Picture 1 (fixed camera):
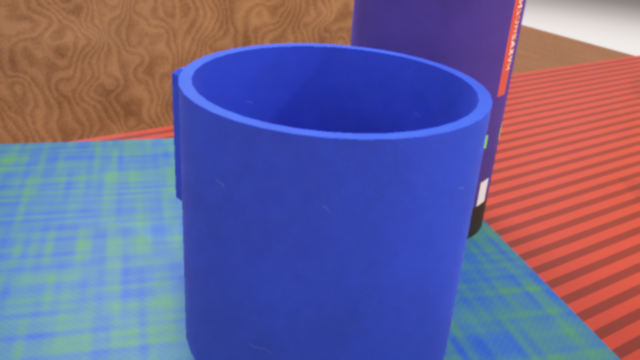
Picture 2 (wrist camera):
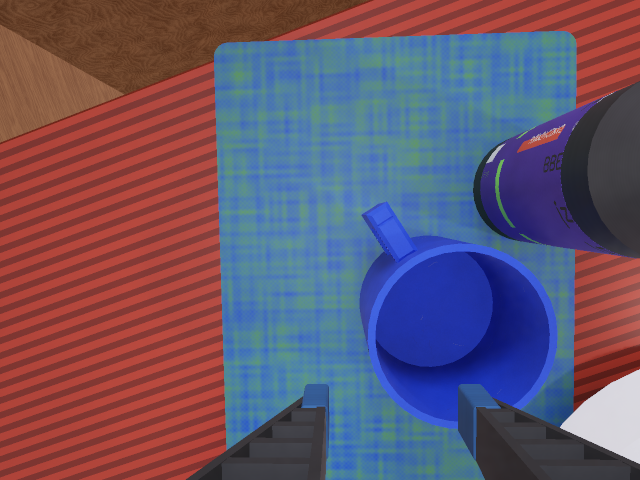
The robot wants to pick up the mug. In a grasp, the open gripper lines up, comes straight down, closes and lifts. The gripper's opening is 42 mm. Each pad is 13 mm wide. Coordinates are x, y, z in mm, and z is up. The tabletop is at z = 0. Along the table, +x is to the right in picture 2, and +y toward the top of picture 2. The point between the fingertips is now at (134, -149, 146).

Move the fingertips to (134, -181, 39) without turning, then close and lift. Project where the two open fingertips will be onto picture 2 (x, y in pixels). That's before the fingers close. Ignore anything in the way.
(333, 384) and (408, 384)

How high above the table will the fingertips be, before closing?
39 mm

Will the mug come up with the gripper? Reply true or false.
false
